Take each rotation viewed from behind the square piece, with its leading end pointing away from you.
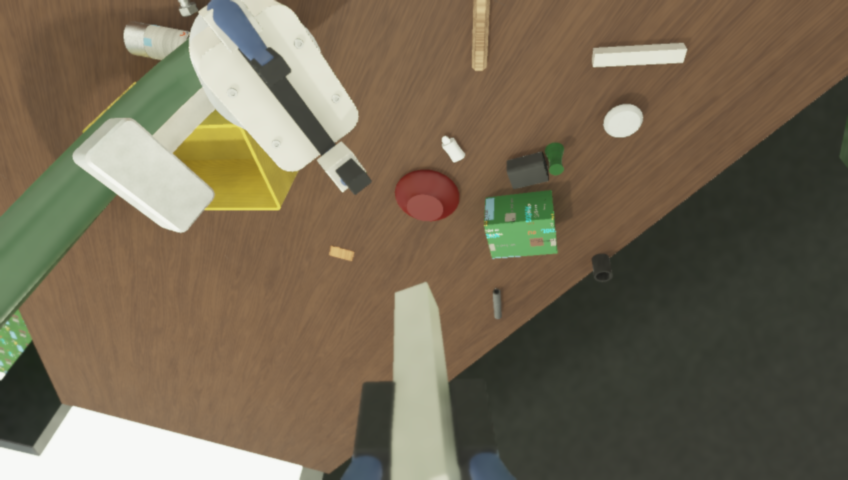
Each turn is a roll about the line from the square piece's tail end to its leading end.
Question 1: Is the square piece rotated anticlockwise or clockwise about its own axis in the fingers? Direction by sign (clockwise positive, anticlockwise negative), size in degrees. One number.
-20
